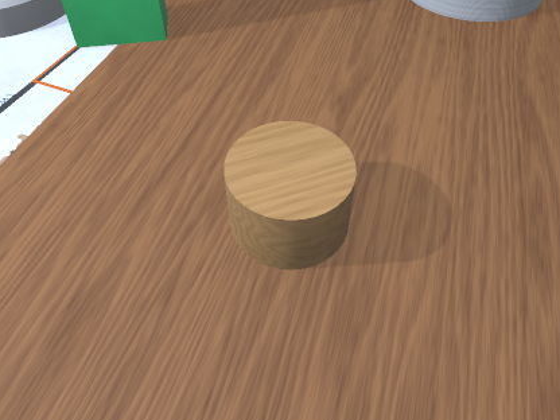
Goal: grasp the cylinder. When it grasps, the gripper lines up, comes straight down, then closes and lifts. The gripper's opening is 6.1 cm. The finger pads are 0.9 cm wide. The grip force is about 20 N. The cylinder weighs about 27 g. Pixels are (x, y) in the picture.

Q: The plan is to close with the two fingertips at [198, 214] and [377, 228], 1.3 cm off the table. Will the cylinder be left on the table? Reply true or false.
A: false
